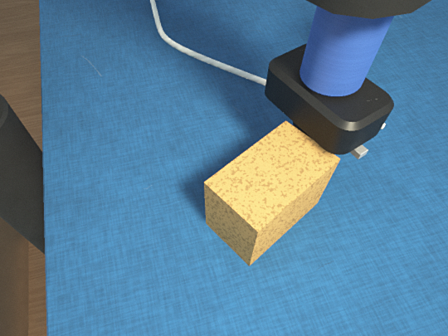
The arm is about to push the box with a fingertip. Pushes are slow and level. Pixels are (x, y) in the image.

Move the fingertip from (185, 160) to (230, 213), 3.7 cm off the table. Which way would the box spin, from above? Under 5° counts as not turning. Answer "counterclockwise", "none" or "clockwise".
counterclockwise
